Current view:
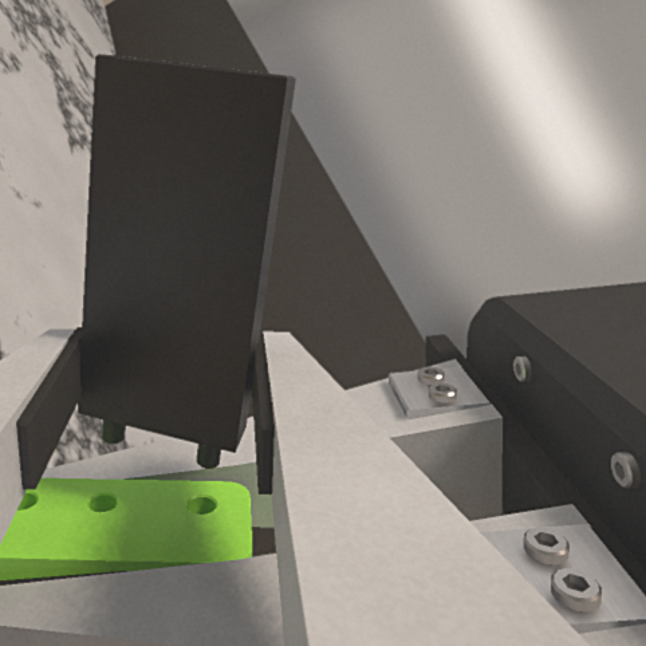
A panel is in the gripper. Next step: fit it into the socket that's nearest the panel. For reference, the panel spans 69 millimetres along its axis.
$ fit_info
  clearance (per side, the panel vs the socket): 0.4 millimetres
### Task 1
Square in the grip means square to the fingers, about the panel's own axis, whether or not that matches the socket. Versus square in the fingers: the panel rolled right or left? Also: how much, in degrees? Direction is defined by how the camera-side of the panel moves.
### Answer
Left, 13°
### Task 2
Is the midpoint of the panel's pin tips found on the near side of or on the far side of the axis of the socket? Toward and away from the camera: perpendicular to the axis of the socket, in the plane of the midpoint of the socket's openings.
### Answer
Far side
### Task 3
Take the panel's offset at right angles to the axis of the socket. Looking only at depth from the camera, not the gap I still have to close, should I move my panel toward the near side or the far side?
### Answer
Toward the near side.
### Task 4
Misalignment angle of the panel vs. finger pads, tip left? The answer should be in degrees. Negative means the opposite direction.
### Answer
6
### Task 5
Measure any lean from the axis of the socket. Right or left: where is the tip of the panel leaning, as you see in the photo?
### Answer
left
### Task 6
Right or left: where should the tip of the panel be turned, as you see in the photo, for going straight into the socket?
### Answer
right
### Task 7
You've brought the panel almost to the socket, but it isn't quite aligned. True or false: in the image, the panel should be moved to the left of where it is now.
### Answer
True
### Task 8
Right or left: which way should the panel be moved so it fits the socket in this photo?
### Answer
left
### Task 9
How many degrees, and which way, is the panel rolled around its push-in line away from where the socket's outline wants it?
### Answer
13° clockwise.
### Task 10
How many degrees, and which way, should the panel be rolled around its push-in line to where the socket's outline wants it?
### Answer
13° counterclockwise.
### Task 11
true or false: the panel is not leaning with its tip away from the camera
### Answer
false
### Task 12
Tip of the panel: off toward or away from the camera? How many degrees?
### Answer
Away, 2°
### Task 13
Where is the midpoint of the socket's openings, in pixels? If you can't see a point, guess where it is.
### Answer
(152, 503)
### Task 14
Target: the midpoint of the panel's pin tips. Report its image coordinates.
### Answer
(159, 451)
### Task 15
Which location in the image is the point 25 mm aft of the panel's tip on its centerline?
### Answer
(171, 329)
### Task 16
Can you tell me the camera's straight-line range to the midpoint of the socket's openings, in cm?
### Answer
12.9 cm
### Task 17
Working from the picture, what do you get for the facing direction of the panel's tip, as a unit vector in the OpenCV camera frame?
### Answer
[-0.11, 0.95, 0.30]
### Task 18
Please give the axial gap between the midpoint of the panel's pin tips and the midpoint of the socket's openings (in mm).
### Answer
10 mm
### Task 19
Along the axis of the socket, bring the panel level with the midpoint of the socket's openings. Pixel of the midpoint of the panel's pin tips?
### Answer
(160, 498)
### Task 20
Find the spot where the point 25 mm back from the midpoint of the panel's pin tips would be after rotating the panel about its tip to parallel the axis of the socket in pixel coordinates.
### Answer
(156, 326)
